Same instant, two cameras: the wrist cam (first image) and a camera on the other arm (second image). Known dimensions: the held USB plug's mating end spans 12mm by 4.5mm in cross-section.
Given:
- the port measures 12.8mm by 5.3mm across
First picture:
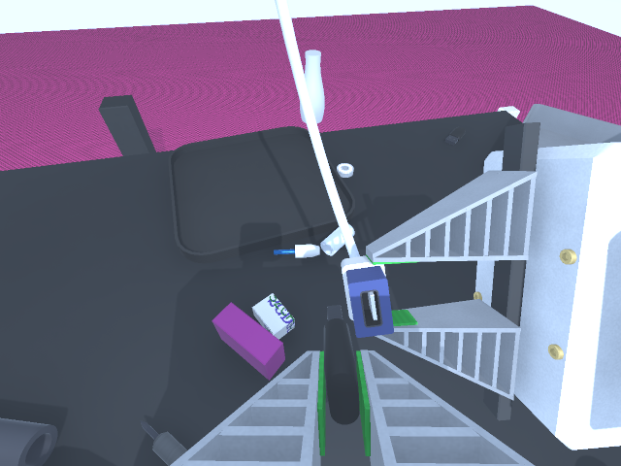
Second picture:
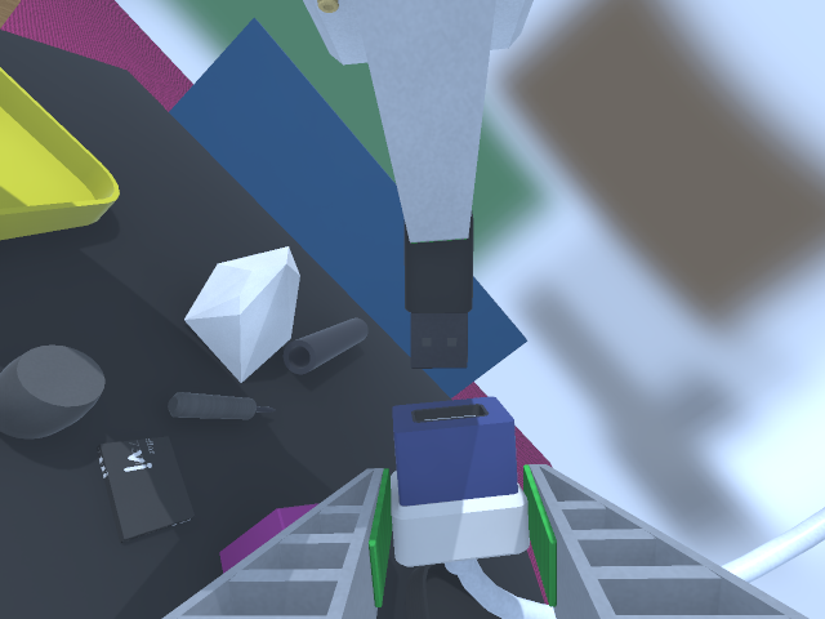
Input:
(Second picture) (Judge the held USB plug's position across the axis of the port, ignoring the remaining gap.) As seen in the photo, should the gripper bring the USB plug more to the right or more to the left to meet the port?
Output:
It should bring it more to the right.
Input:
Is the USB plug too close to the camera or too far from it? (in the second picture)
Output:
Too far
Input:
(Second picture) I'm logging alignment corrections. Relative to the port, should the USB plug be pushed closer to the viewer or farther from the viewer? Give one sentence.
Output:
It should be pushed closer to the viewer.
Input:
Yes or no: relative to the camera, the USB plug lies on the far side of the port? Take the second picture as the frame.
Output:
Yes
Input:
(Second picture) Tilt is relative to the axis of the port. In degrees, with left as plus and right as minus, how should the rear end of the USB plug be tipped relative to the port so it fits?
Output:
+4.1°
